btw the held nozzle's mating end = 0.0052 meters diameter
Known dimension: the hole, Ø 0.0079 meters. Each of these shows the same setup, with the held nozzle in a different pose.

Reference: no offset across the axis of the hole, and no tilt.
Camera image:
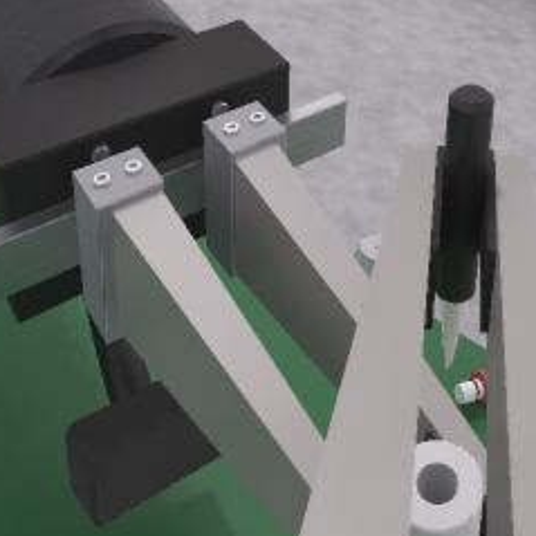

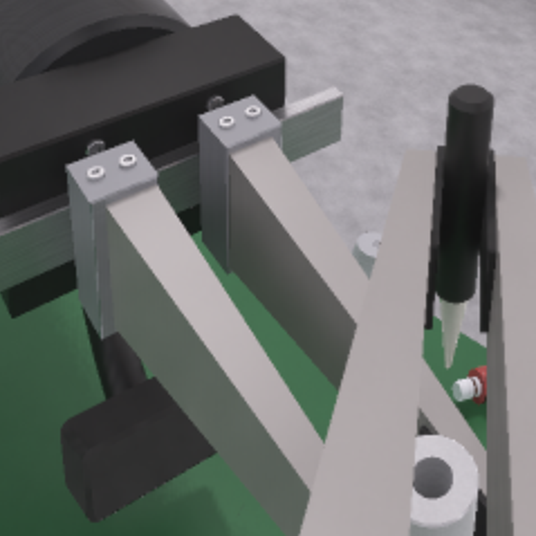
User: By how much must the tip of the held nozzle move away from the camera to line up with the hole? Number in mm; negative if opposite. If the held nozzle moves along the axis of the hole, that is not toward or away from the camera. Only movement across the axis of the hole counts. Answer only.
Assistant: -1

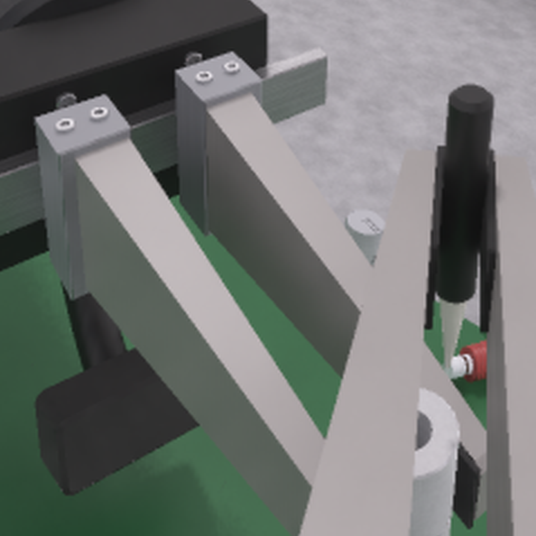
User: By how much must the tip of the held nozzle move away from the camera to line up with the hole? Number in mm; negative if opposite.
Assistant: -4

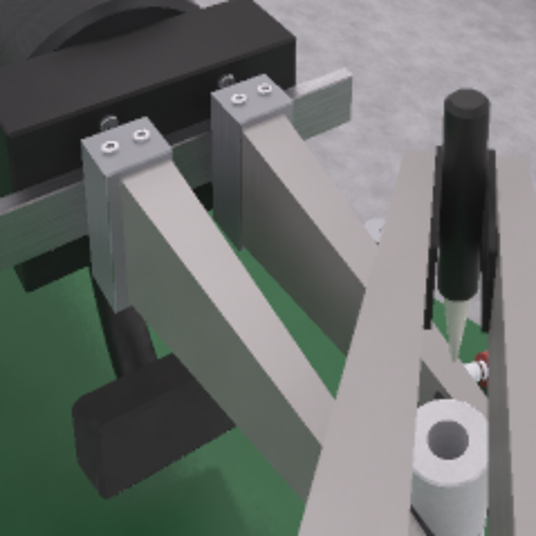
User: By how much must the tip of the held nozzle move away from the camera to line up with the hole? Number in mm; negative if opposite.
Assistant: 2

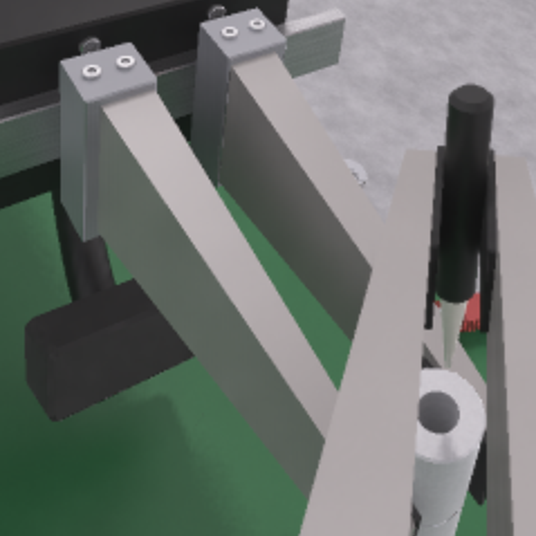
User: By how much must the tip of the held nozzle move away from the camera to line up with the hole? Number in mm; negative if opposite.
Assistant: -2

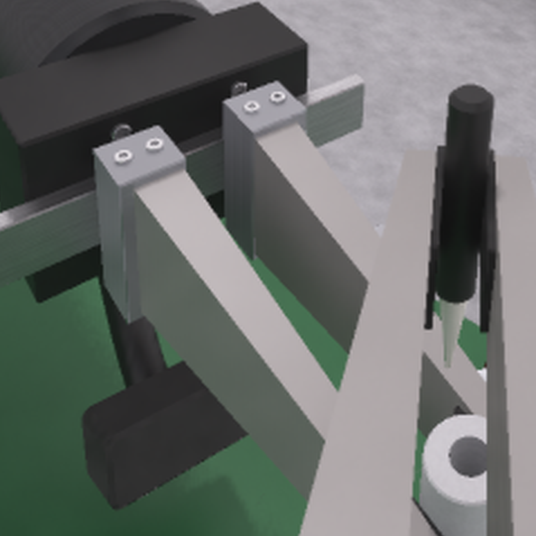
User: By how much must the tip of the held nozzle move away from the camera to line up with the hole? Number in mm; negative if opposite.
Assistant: 1

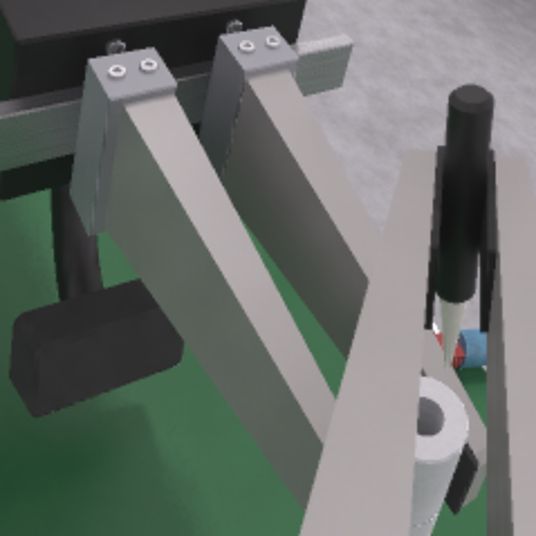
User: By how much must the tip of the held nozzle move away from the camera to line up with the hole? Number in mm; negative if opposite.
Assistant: 5

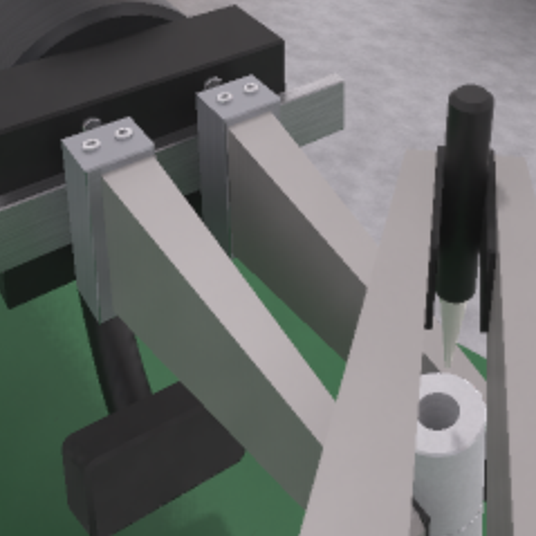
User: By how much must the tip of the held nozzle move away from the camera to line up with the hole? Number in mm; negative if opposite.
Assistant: -1
